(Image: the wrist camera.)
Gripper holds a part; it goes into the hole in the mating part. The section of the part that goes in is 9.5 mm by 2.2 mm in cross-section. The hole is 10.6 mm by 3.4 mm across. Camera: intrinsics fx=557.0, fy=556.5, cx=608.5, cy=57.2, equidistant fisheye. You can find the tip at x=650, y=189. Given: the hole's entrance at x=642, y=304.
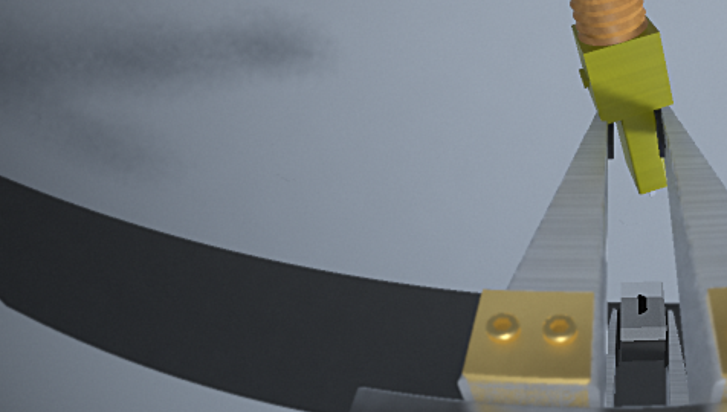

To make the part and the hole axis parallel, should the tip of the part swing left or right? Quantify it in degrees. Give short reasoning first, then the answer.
Tip at x=650, y=189
50 mm back along its center line: x=618, y=53
If it were straight, that would be at x=652, y=47
The difference has a component of 33.6 px left
At about 3.58 px/mm, that's 33.6 / 3.58 = 9.4 mm
Its rear end leans asin(9.4 / 50) = 11° that way, so its tip points right
Answer: 11° left
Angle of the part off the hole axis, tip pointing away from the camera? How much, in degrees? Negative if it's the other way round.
3
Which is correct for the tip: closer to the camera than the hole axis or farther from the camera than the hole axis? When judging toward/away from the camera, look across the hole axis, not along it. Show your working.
Tip at x=650, y=189, hole at x=642, y=304
Gap along the axis ≈ 59.6 mm
Pushed straight in, it lands at x=647, y=308
Its miss has a component of 4.7 px closer to the camera
Scale that way ≈ 1.89 px/mm
Offset = 4.7 / 1.89 = 2.5 mm
Answer: closer
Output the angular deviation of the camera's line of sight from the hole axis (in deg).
41
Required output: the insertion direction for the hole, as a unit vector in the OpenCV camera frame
[0.02, 0.91, 0.41]
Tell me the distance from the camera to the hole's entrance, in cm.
22.5 cm
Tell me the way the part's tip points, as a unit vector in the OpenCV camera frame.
[0.21, 0.88, 0.43]
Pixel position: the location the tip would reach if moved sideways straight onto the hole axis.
x=644, y=185
